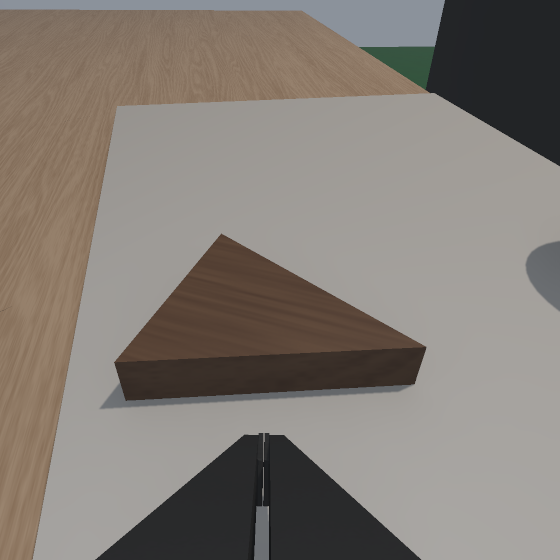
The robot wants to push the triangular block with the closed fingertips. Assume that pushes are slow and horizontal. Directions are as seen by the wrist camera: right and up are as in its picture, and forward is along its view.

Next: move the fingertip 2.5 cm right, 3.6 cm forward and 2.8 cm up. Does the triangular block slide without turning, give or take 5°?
No.

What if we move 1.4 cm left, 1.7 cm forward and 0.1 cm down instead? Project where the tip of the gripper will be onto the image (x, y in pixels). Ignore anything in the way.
(216, 434)

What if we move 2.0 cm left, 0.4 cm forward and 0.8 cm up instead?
(188, 418)

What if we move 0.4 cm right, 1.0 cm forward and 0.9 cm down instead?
(280, 474)
